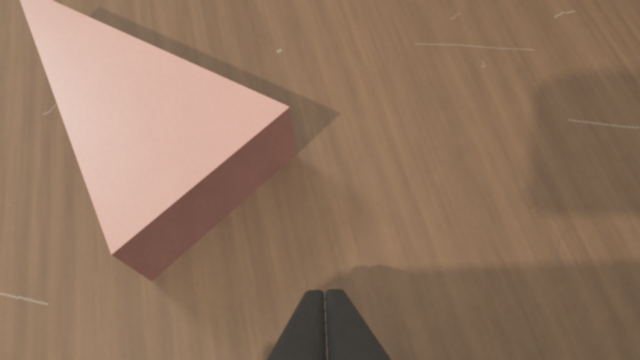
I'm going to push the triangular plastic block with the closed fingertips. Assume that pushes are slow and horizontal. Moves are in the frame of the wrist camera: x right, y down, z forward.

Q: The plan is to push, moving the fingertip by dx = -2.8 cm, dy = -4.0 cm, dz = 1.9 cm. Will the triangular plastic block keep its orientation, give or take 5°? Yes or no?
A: No
